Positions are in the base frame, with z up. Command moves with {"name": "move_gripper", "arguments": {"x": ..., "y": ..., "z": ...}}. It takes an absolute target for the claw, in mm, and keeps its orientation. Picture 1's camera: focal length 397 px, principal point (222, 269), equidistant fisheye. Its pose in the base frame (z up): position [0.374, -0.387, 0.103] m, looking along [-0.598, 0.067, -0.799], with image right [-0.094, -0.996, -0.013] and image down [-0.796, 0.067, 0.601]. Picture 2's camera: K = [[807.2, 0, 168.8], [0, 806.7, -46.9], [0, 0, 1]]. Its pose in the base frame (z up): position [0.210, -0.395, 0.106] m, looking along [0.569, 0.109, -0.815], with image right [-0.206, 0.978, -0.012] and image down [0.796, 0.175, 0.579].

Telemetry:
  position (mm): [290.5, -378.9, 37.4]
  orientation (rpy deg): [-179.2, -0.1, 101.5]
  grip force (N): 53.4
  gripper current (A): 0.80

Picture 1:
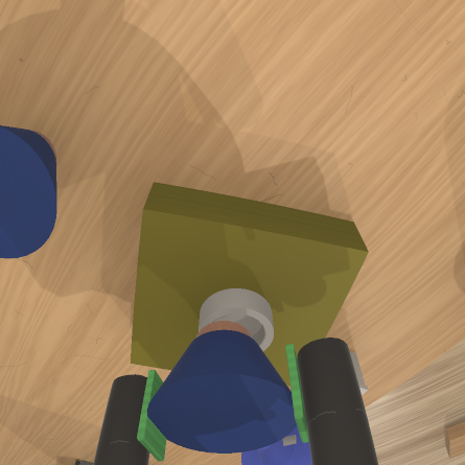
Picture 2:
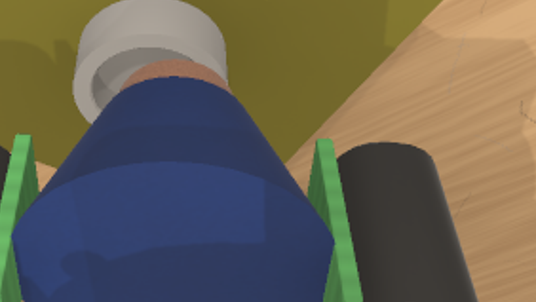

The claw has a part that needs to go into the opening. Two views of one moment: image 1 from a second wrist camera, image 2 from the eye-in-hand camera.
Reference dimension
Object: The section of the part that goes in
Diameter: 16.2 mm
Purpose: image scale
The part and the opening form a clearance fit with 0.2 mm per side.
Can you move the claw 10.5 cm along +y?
{"name": "move_gripper", "arguments": {"x": 290.5, "y": -273.9, "z": 37.4}}
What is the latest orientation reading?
[-179.2, -0.1, 101.5]
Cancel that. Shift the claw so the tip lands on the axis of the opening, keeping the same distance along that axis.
{"name": "move_gripper", "arguments": {"x": 290.9, "y": -382.4, "z": 37.4}}
